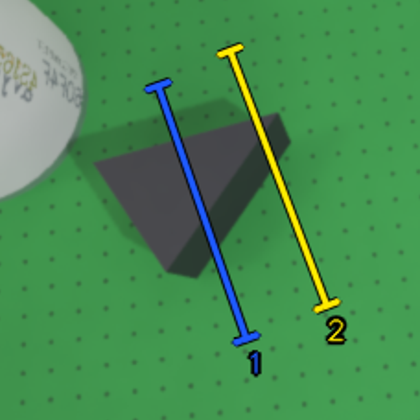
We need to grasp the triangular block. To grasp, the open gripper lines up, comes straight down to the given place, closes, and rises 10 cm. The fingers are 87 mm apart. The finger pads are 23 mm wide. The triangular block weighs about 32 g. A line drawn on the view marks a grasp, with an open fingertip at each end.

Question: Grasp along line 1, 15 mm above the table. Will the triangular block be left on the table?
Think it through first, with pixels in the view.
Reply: Open fingertips: (158, 85) and (246, 338)
Way in: clear.
The fingers overlap it by 21 mm from their tips.
Width at the pads: 36 mm
Once gripped, the pads press on it head-on.
Weight: about 32 g
Center of mass: (195, 191), 2 mm horizontally from the middle of where it's gripped
The pads can hold that.
Answer: No
